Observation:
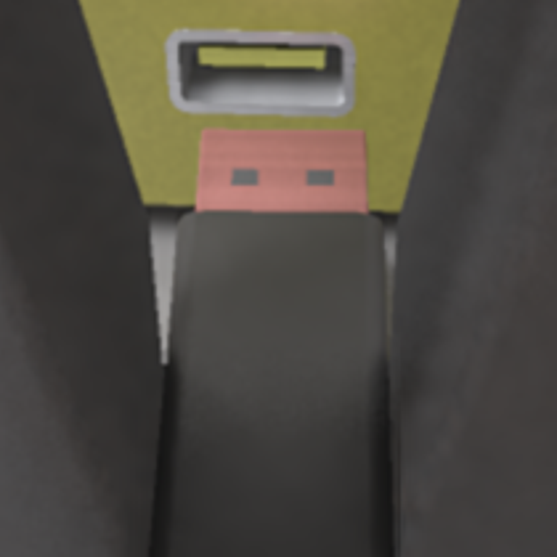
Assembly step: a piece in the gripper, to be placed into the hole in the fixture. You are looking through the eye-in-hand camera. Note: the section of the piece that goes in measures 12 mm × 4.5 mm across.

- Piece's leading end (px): (284, 153)
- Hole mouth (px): (261, 73)
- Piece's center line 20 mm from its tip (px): (279, 342)
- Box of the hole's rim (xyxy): [176, 39, 343, 106]
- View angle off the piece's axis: 37°
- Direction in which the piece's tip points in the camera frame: [0.00, -0.79, 0.61]
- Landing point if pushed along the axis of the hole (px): (293, 90)
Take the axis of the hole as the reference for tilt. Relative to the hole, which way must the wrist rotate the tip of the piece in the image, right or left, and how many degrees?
Right, 4 degrees
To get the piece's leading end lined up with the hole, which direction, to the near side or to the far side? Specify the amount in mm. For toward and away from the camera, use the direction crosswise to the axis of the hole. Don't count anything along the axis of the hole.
1 mm to the near side
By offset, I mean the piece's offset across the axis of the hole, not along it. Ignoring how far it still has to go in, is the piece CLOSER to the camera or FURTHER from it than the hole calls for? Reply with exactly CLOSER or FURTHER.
FURTHER
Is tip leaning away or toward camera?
toward
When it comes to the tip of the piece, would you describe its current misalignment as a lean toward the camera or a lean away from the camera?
Toward
